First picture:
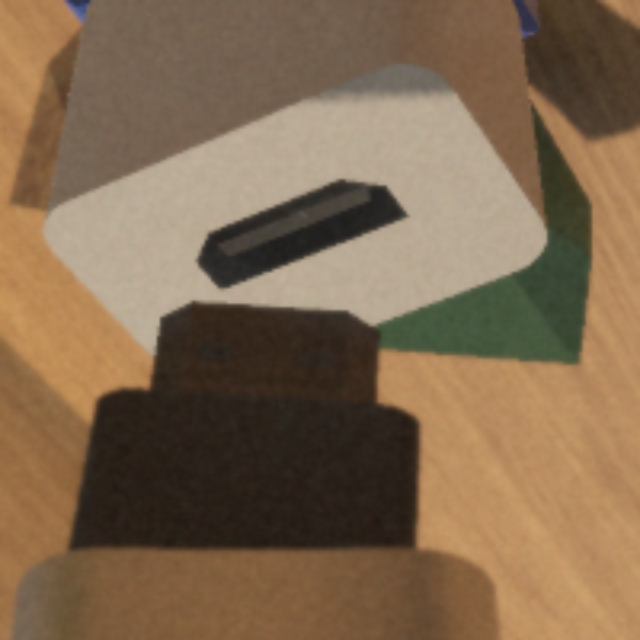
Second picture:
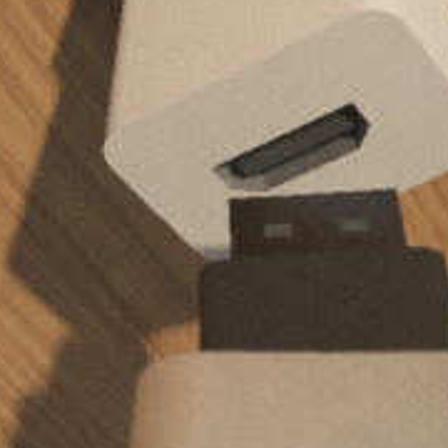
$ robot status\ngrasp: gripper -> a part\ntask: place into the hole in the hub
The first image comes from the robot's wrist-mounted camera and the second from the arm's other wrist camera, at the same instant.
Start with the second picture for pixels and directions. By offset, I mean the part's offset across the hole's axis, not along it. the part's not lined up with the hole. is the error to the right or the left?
to the right
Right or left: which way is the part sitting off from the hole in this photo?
right
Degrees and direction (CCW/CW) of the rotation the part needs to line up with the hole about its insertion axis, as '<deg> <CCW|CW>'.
31.2 CCW
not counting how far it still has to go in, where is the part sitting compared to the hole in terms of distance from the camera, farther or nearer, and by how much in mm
nearer, 0.8 mm
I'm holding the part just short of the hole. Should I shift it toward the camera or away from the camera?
I should shift it away from the camera.
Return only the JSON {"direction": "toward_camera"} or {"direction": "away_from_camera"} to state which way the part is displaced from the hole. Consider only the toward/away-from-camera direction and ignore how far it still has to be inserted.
{"direction": "toward_camera"}
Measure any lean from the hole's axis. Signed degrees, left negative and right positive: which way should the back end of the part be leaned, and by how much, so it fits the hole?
-2.8°
